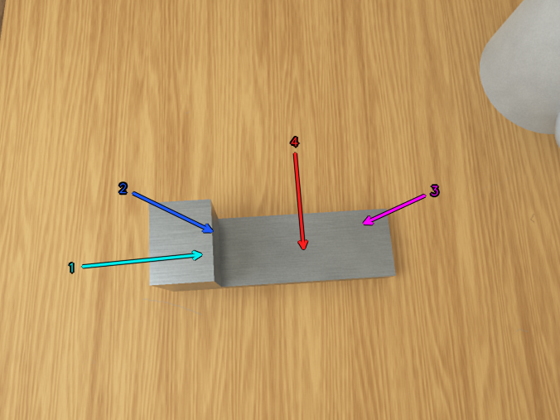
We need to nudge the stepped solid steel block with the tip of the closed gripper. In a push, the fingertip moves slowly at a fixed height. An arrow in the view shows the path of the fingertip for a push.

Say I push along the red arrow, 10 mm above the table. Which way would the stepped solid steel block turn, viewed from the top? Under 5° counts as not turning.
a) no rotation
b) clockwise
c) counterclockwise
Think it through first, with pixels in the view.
The push goes from [295, 153] to [303, 248].
In the view, it goes mostly down.
The center of mass is at [246, 249].
The push's line passes right of the center of mass.
Pushing down, right of the center of mass, turns it clockwise.
Answer: b
